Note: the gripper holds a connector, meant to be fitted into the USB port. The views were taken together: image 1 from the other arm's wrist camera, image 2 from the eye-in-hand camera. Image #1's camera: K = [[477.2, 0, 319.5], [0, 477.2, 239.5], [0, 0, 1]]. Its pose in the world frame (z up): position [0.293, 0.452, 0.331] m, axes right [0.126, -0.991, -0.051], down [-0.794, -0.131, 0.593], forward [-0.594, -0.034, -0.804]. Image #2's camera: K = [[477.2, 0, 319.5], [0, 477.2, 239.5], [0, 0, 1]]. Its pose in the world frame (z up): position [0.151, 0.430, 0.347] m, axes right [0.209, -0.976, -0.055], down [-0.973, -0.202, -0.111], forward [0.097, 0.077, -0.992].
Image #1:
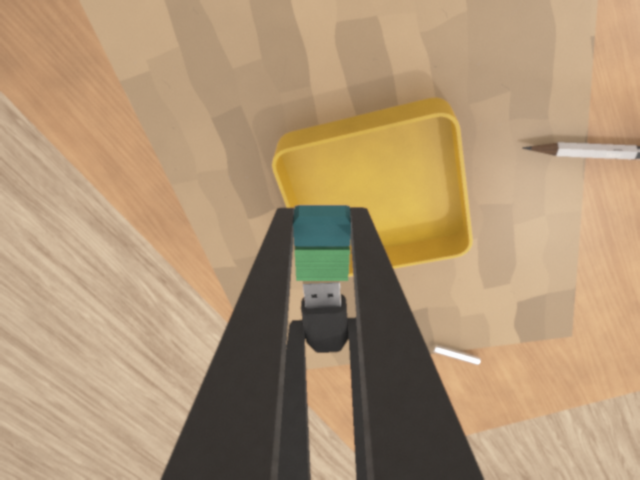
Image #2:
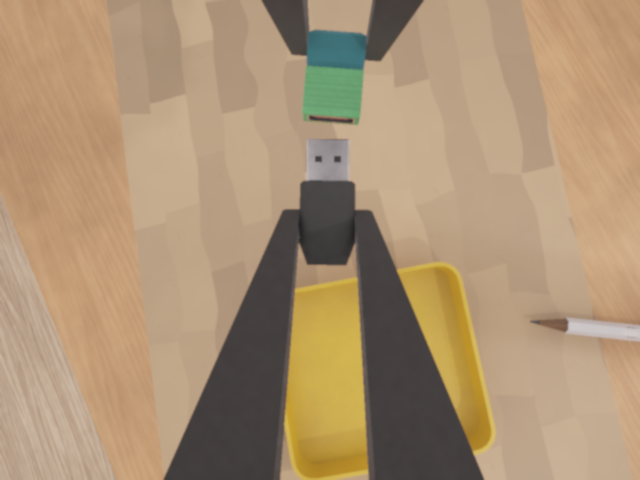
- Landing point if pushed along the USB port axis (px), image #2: (329,122)
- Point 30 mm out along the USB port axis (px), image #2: (322,226)
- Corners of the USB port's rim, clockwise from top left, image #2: (308,115), (353,118), (352,123), (309,120)
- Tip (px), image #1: (321,278)
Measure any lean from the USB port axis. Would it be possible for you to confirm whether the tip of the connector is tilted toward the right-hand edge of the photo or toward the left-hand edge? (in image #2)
It is tilted toward the left-hand edge.
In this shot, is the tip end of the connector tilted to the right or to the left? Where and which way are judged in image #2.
It's tilted to the left.
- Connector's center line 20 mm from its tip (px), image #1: (325,318)
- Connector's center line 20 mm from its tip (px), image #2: (327,210)
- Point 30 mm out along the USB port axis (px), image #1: (322,333)
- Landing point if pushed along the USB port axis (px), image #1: (321,266)
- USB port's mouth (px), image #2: (331,119)
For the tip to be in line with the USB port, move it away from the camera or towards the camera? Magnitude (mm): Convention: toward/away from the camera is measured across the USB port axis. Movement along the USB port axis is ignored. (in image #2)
2.6 mm towards
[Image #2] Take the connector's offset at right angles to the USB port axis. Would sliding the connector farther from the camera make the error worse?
Yes
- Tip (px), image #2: (328,140)
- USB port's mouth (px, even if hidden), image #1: (322,272)
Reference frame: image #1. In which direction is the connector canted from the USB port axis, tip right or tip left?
Left
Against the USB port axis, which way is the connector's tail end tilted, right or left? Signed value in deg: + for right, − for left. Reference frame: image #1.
4
